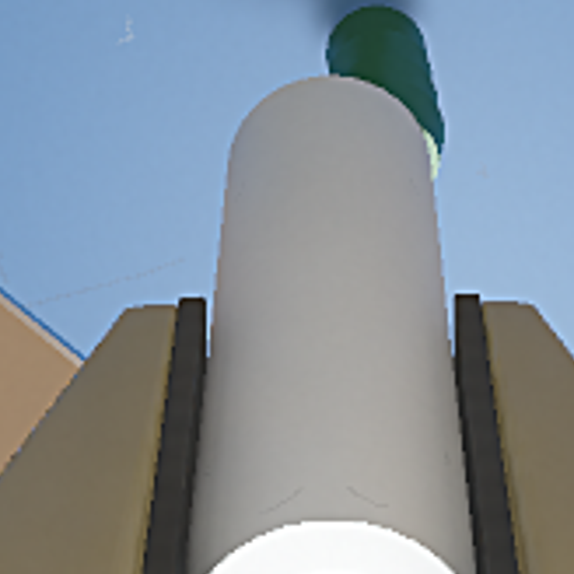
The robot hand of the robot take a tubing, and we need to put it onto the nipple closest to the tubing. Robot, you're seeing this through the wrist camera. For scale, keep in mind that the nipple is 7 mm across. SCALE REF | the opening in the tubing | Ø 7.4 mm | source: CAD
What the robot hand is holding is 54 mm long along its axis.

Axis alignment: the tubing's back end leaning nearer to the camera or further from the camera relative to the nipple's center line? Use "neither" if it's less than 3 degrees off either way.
neither
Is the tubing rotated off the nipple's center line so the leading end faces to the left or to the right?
right
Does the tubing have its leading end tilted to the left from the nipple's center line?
no
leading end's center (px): (329, 170)
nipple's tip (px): (394, 161)
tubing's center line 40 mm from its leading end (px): (330, 491)
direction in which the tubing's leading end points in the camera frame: [-0.04, -0.25, 0.97]
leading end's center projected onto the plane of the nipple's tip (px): (328, 162)
